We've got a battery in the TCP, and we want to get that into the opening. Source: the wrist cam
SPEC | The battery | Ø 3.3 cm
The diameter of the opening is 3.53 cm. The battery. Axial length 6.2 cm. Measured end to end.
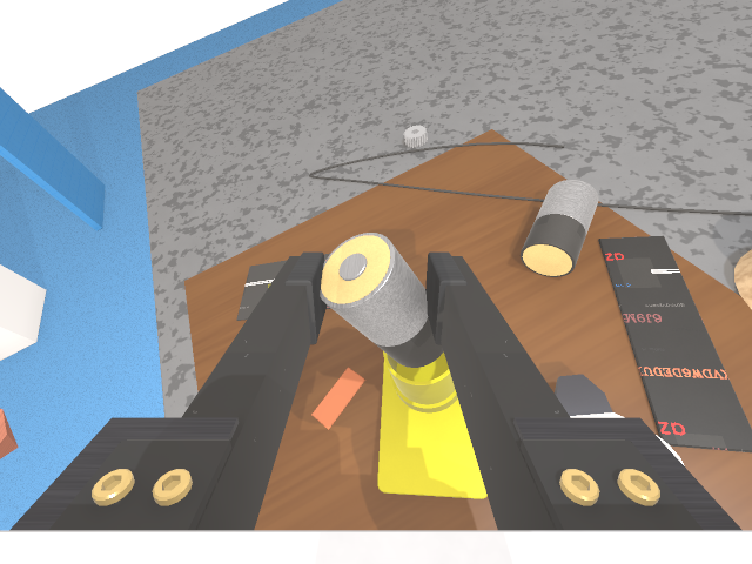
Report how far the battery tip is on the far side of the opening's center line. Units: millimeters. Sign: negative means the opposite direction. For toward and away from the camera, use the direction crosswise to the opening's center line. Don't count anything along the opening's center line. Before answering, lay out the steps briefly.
Tip at [418, 335], opening at [420, 347]
Gap along the axis ≈ 8.8 mm
Pushed straight in, it lands at [420, 343]
Its miss has a component of 4.4 px away from the camera
Scale that way ≈ 1.81 px/mm
Offset = 4.4 / 1.81 = 2.4 mm
=> 2.4

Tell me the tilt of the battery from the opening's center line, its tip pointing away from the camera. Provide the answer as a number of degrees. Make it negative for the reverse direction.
-3

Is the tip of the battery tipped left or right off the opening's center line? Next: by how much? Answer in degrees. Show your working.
Tip at [418, 335]
50 mm back along its center line: [368, 283]
If it were straight, that would be at [403, 277]
The difference has a component of 35.4 px left
At about 2.62 px/mm, that's 35.4 / 2.62 = 13.5 mm
Its top leans asin(13.5 / 50) = 16° that way, so its tip points right
=> 16° right

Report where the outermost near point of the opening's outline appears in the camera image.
[428, 380]

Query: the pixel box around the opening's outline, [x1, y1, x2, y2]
[386, 317, 455, 381]

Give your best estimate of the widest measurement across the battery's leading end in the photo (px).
67

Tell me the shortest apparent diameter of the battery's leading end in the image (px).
57

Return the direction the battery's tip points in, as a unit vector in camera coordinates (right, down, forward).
[0.47, 0.52, 0.71]
